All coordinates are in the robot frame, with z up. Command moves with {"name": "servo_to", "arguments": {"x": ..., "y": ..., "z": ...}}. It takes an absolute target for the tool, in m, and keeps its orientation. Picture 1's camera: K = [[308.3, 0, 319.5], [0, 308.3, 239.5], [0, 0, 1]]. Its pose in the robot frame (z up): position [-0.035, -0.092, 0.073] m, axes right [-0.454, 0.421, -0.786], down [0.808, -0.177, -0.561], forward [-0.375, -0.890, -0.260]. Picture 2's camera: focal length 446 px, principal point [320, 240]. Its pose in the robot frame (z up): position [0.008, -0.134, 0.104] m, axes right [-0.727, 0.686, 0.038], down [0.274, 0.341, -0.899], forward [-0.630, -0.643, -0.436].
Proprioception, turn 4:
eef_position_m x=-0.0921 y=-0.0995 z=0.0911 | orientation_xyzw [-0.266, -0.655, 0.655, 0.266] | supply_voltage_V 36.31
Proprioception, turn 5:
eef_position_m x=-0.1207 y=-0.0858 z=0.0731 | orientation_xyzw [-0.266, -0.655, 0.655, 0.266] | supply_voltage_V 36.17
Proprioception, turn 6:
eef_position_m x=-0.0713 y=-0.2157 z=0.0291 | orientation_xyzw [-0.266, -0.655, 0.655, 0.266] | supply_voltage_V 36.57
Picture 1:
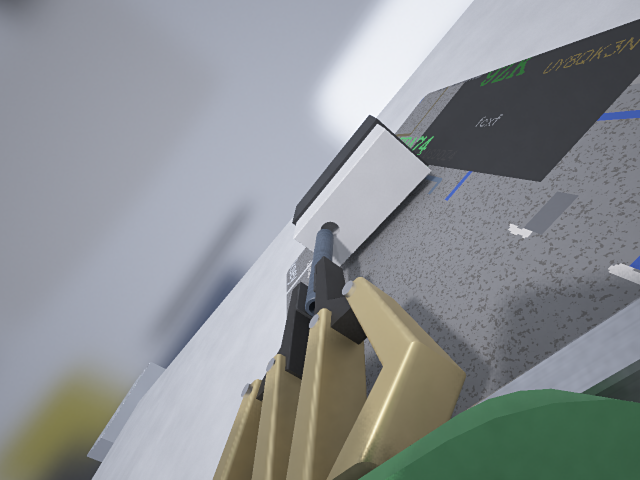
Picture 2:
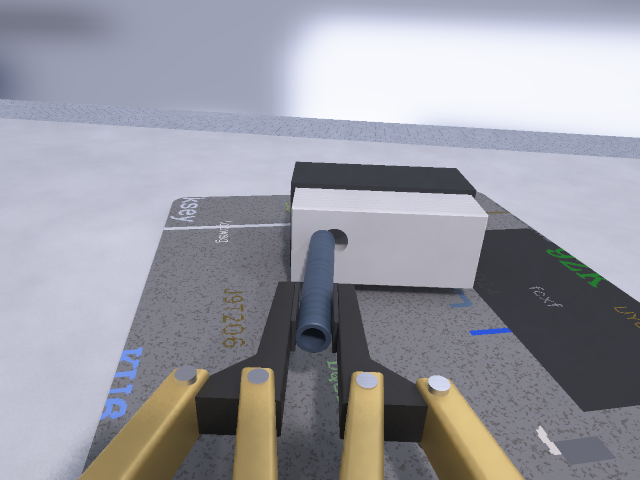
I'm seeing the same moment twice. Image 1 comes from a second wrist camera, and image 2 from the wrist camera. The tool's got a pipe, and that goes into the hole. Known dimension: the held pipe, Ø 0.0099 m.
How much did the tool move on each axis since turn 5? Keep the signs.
x=0.0494 y=-0.1299 z=-0.0440

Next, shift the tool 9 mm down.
{"name": "servo_to", "arguments": {"x": -0.0713, "y": -0.2157, "z": 0.0201}}

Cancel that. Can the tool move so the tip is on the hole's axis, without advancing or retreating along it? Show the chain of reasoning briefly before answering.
Now at x=-0.0713 y=-0.2157 z=0.0291
Move by x=-0.0033 y=0.0032 z=-0.0001
x: -0.0713 - 0.0033 = -0.0746
y: -0.2157 + 0.0032 = -0.2125
z: 0.0291 - 0.0001 = 0.0290
=> {"name": "servo_to", "arguments": {"x": -0.0746, "y": -0.2125, "z": 0.0290}}
